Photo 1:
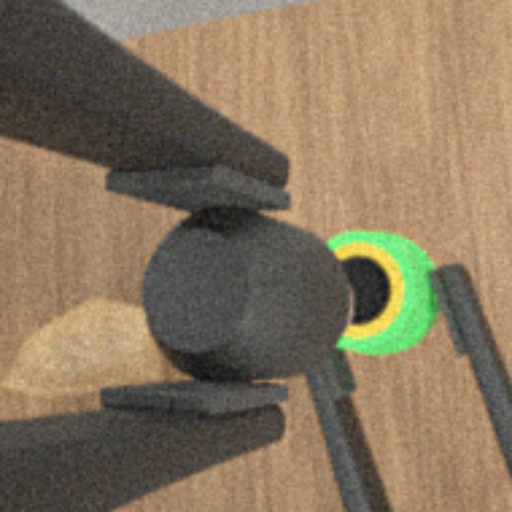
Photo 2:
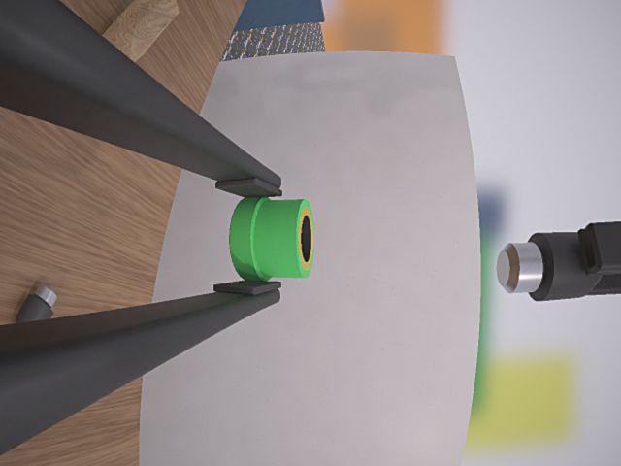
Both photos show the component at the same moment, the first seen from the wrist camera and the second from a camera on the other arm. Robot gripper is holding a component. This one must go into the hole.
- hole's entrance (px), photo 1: (357, 290)
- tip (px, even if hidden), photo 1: (309, 306)
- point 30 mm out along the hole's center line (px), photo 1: (315, 283)
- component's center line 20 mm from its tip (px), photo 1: (260, 299)
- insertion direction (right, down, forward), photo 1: [0.25, 0.04, 0.97]
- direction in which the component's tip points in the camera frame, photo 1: [0.26, 0.06, 0.96]
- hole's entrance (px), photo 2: (306, 238)
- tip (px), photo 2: (502, 268)
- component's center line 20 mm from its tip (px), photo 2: (550, 266)
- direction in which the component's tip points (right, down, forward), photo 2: [-0.98, 0.01, 0.20]
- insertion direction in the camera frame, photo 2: [-0.98, 0.01, 0.22]
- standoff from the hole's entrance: 69.5 mm
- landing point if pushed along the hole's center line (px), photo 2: (299, 269)
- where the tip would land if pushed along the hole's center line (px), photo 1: (411, 315)
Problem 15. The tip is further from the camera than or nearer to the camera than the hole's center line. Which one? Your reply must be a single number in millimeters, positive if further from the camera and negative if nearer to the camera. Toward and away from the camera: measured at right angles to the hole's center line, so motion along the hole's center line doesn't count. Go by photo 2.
-10.4
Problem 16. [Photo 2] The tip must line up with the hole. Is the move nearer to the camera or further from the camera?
further
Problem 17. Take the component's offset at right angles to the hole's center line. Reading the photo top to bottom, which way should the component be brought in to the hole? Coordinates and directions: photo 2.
Toward the top
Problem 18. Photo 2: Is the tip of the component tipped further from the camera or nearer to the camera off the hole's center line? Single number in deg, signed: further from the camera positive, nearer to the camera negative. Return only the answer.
-0.9
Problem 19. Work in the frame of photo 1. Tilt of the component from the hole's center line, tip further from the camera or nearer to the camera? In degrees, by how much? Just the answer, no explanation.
0.5° nearer
